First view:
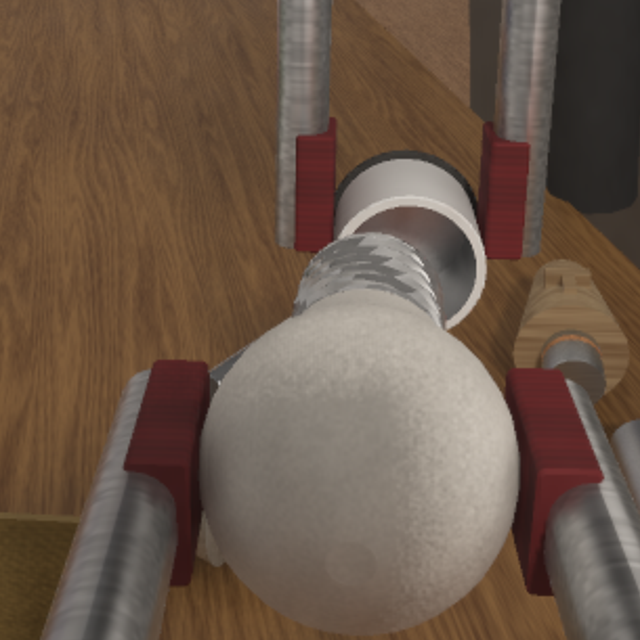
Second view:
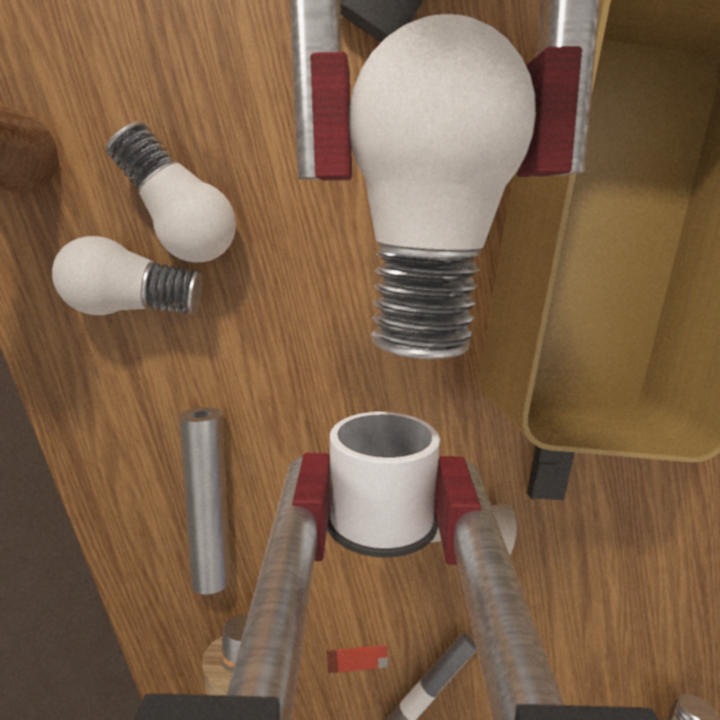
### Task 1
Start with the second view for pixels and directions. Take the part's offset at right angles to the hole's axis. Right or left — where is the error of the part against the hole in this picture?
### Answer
Right

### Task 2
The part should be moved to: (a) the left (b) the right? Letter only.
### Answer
a

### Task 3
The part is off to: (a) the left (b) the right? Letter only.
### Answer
b

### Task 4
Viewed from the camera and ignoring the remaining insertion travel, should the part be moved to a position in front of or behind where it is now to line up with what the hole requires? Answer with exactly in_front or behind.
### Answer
behind

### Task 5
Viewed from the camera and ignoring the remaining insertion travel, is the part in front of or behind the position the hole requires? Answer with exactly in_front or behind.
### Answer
in_front

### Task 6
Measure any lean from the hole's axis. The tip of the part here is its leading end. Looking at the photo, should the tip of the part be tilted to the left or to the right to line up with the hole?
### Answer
To the right.

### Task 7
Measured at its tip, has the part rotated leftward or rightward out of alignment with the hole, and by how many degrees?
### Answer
Leftward, 2°
